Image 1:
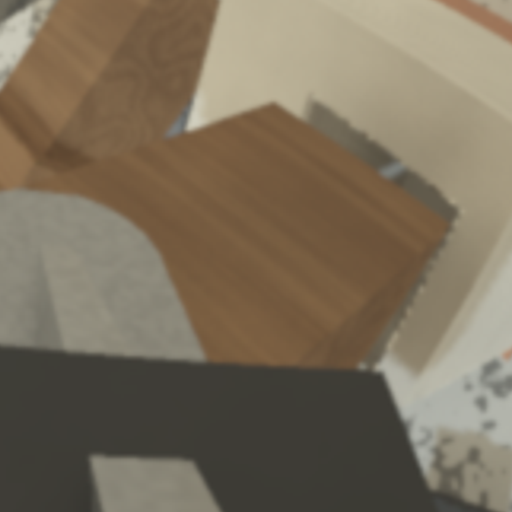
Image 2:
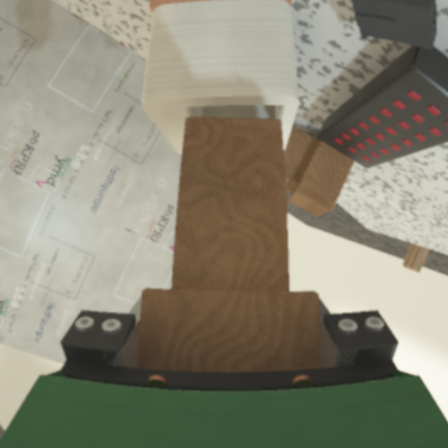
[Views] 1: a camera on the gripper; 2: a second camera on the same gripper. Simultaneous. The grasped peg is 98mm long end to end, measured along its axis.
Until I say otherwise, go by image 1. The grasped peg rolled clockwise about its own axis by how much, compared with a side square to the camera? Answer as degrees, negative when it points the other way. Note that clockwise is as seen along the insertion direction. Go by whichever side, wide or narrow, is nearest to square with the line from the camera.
-24
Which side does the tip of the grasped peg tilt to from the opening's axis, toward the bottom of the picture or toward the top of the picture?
up
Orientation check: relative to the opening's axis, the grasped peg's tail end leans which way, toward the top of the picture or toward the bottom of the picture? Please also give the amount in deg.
down, 11°
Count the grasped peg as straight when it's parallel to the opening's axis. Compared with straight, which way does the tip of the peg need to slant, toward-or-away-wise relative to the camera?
Toward the camera
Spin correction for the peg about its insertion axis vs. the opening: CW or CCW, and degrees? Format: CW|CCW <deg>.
CCW 4
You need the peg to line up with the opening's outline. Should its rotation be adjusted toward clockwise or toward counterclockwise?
It should be adjusted toward counterclockwise.
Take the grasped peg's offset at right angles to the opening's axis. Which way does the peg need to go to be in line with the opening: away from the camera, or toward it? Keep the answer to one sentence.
It needs to go away from the camera.
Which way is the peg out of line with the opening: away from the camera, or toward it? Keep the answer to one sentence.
It is out of line toward the camera.
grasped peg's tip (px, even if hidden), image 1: (319, 243)
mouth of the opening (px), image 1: (343, 236)
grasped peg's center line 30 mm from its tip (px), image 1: (224, 304)
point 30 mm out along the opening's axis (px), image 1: (226, 264)
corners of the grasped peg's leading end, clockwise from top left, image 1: (280, 109), (443, 223), (350, 369), (216, 258)
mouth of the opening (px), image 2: (236, 123)
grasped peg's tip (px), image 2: (233, 141)
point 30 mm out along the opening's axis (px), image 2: (236, 188)
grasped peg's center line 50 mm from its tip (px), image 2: (231, 253)
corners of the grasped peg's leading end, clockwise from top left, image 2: (189, 117), (278, 118), (268, 162), (196, 160)
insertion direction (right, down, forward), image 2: [0.00, -0.99, 0.10]
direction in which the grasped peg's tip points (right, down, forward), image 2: [0.02, -0.93, 0.36]
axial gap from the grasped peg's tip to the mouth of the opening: 9 mm
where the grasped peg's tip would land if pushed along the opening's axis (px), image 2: (233, 121)
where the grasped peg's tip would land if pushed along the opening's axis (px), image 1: (352, 234)
